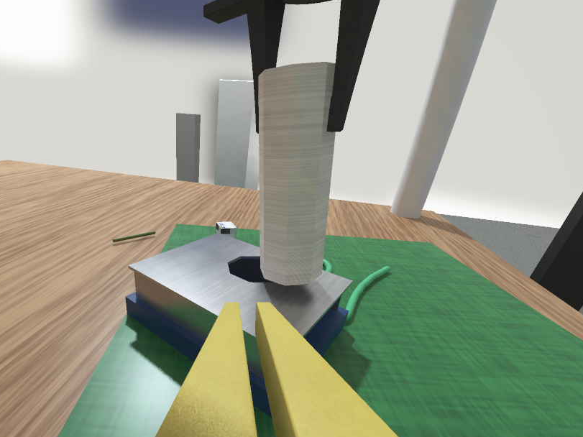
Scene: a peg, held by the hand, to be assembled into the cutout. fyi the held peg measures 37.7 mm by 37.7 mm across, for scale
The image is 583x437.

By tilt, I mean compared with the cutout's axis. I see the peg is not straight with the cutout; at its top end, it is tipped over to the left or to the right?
It is tipped to the left.
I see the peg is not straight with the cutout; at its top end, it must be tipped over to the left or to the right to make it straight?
It must be tipped to the right.
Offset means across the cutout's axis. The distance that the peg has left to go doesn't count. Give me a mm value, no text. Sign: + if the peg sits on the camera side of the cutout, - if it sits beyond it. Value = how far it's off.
10.6
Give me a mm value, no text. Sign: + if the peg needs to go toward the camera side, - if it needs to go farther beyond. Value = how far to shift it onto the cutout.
-10.6
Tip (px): [289, 271]
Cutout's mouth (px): [256, 268]
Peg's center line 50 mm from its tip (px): [292, 197]
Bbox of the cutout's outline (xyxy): [227, 256, 285, 282]
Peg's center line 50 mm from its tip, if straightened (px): [304, 197]
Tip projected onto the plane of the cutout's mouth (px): [288, 280]
